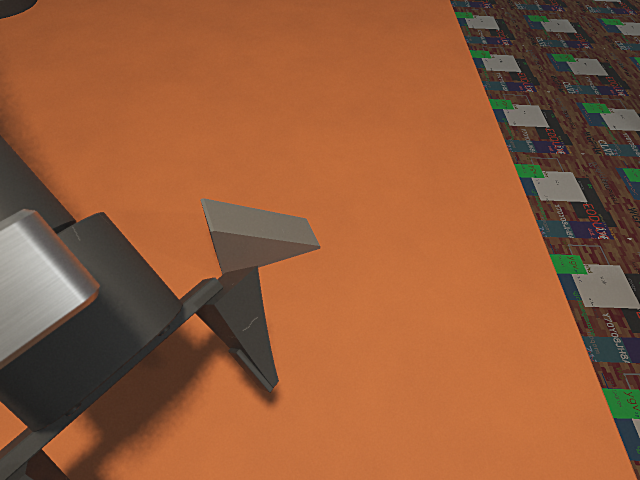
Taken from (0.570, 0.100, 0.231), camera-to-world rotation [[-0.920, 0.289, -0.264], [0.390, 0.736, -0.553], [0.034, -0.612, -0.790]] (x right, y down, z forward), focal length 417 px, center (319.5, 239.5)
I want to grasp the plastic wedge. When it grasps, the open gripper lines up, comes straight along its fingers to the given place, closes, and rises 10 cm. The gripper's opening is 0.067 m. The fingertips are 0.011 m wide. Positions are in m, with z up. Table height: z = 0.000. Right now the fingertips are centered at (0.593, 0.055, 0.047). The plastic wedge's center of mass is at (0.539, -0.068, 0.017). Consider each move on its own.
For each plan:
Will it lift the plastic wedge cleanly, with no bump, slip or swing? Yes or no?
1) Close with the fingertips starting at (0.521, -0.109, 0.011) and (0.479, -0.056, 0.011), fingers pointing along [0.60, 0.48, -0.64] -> No
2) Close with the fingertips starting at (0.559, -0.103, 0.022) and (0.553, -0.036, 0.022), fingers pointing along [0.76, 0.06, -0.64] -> Yes
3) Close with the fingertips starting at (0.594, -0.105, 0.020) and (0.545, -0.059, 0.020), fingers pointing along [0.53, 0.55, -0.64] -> No
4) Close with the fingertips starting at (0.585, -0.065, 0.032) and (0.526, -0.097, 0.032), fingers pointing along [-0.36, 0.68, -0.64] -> No
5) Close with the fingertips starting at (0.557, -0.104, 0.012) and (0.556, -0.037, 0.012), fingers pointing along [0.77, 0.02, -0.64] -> Yes
